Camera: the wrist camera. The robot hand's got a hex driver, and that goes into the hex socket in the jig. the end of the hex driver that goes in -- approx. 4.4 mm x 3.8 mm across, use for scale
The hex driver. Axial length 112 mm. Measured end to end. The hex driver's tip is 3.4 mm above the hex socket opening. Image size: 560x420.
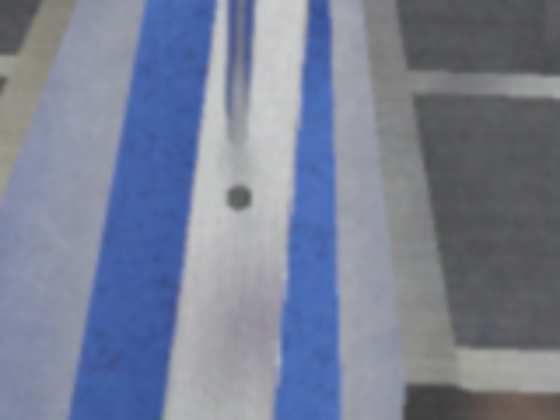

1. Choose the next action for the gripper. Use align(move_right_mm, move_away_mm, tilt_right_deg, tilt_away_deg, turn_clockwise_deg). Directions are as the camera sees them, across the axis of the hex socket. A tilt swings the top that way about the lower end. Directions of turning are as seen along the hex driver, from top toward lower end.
align(-0.3, -9.4, -2, 0, 3)
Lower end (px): (236, 134)
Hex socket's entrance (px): (238, 197)
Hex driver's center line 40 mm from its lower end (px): (240, 14)
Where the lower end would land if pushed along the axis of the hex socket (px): (237, 142)
